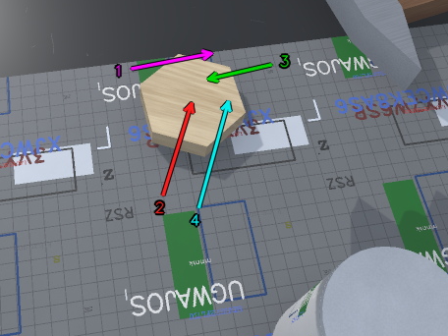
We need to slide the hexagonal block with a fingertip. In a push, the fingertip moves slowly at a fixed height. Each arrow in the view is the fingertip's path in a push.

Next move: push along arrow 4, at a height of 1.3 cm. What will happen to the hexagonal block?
It slides, and turns counterclockwise by about 40° (seen from above).

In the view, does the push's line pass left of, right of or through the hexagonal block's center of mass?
Right of it

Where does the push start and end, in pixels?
From [199, 207] to [228, 102]
